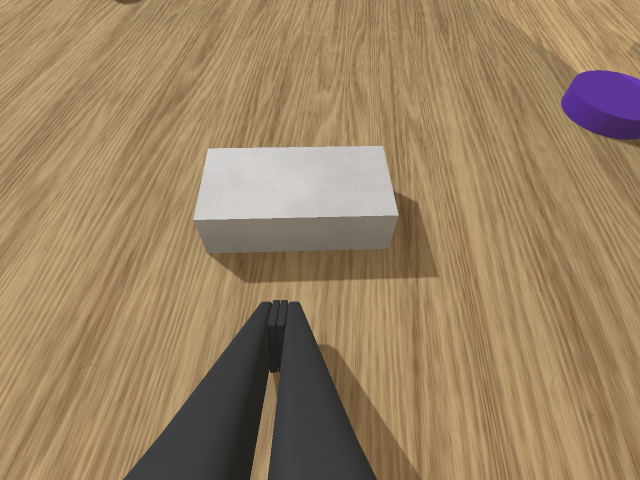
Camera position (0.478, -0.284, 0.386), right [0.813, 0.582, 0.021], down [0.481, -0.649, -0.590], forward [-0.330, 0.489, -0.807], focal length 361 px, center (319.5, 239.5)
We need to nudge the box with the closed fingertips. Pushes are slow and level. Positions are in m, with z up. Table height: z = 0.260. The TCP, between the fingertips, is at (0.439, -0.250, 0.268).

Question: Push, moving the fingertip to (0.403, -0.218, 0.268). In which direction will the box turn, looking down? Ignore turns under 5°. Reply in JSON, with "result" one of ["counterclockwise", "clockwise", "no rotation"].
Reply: {"result": "clockwise"}

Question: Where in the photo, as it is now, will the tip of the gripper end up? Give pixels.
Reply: (261, 218)

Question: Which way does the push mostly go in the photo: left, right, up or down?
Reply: up

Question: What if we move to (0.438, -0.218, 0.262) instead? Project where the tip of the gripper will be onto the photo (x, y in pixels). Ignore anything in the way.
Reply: (330, 266)

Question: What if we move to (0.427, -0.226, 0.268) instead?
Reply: (295, 258)
